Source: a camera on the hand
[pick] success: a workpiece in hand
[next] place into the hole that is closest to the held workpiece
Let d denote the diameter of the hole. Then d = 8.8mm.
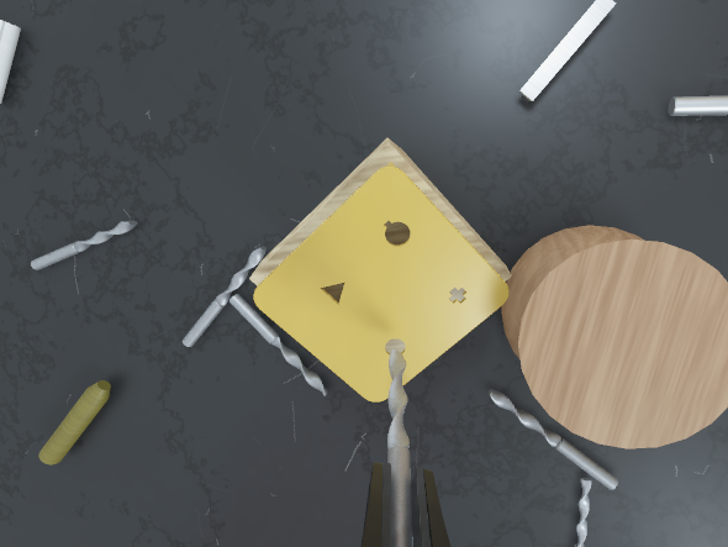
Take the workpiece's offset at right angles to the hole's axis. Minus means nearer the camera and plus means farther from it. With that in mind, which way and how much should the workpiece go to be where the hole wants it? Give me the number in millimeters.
+3.3 mm
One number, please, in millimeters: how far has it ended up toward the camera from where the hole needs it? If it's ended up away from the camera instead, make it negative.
+3.3 mm
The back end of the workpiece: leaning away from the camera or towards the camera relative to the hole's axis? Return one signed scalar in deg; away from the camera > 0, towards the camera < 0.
+10.2
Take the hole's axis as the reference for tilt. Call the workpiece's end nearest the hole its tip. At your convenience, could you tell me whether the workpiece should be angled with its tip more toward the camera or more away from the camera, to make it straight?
Away
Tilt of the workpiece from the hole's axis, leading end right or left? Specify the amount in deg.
Right, 3.1 deg
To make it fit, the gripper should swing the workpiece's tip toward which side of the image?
Left
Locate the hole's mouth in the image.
(395, 347)
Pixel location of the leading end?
(397, 354)
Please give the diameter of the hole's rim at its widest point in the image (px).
21 px
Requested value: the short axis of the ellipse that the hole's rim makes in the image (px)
18 px
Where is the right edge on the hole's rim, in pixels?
(405, 346)
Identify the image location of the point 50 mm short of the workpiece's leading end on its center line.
(398, 467)
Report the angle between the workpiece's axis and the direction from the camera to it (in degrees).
42.2 deg
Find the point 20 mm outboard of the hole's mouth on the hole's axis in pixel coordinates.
(397, 375)
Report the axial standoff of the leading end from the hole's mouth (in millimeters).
11.0 mm
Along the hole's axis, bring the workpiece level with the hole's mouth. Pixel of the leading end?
(396, 340)
